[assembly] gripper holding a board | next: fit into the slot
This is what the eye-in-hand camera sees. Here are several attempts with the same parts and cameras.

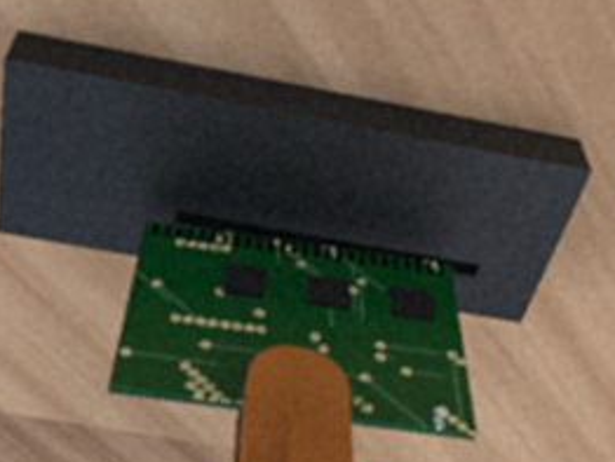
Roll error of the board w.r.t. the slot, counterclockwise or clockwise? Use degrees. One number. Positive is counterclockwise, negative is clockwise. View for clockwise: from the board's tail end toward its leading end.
3.2

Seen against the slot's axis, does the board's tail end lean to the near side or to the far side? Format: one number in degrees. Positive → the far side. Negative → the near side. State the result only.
-0.5

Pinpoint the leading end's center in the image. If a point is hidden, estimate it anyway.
[299, 245]

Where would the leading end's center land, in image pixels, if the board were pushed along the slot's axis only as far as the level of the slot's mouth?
[299, 235]

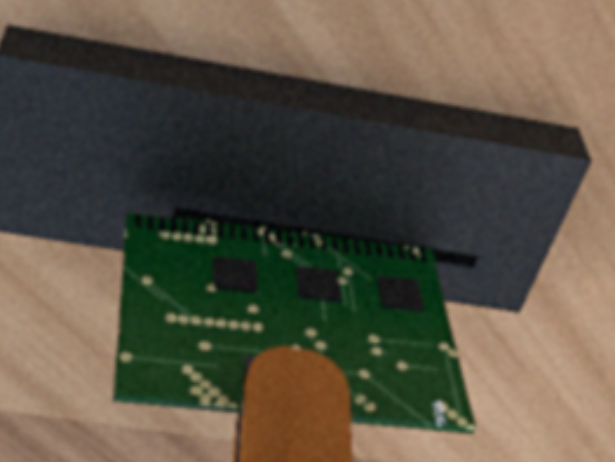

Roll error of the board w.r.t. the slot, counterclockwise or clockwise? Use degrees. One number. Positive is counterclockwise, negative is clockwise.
0.0

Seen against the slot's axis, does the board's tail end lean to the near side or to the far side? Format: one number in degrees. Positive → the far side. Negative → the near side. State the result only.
2.8

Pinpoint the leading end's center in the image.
[282, 233]

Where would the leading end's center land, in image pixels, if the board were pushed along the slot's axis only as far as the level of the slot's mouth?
[282, 227]

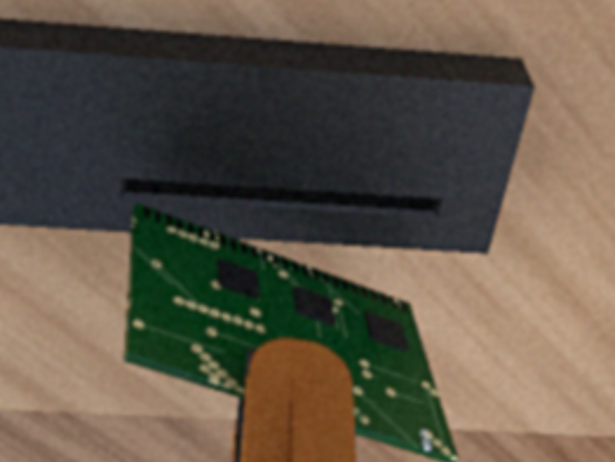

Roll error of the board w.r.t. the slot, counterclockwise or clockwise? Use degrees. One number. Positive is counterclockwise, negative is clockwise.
-20.9

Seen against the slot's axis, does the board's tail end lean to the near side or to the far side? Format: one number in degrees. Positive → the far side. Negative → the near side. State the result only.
-3.8

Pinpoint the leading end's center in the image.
[277, 257]

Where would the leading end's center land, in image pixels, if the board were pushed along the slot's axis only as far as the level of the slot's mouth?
[275, 236]

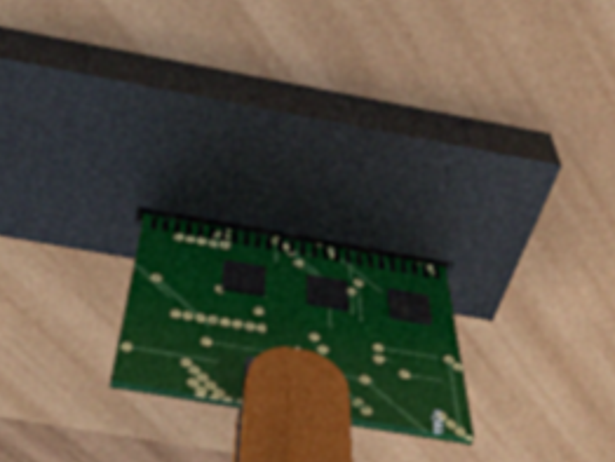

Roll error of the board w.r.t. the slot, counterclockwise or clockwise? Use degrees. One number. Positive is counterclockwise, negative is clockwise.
0.0

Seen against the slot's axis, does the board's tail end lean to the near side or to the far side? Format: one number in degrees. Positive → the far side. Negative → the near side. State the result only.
0.0

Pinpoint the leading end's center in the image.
[296, 244]

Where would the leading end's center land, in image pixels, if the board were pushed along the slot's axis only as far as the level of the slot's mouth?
[296, 243]

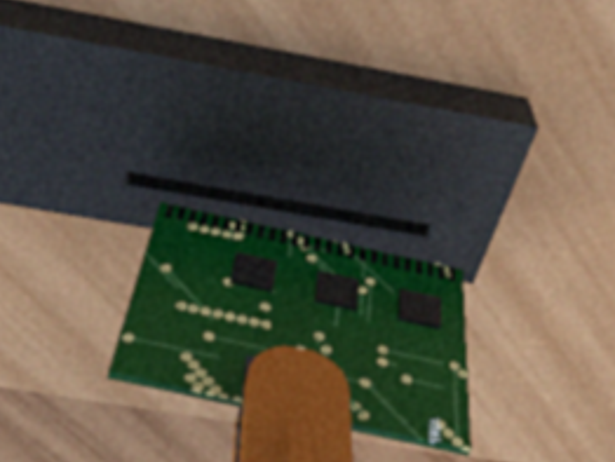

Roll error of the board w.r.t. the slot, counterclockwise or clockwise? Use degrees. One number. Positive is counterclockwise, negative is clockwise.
0.0

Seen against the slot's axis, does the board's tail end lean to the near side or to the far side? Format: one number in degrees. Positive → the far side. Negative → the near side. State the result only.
2.0

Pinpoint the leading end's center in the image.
[311, 238]

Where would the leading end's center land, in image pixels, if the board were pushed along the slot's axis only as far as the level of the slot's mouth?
[311, 212]

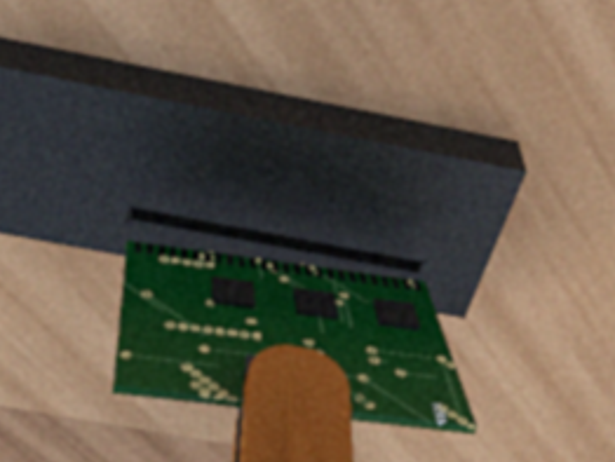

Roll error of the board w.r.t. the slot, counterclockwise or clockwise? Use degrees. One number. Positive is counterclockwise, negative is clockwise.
0.0

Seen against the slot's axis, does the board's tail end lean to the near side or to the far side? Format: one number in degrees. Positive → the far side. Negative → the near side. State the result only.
-6.8

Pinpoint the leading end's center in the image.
[278, 264]

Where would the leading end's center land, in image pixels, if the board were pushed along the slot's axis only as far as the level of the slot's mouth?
[280, 232]
